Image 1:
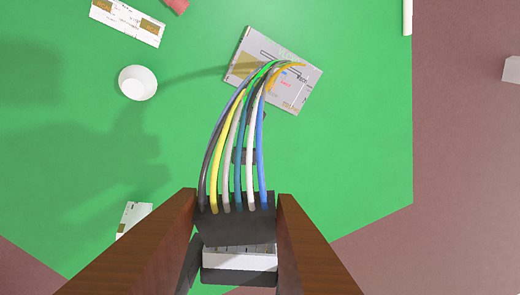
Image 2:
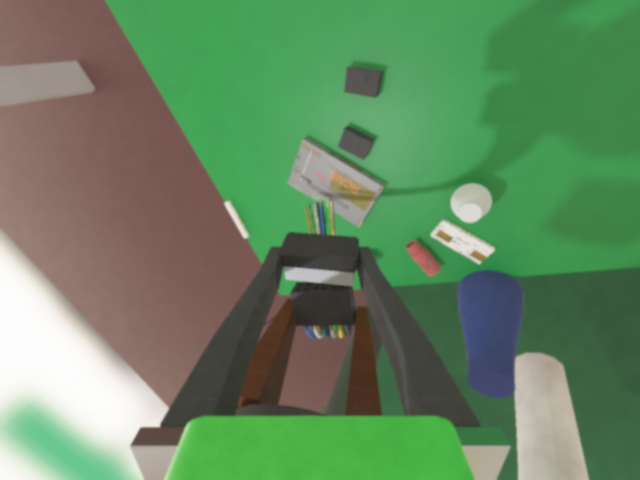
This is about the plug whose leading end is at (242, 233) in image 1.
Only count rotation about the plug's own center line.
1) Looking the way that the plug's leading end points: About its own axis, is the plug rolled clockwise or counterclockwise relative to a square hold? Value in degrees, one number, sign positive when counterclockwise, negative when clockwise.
2
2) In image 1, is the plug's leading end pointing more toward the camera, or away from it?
away
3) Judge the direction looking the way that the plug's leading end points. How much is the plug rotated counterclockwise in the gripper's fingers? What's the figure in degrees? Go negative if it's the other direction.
2
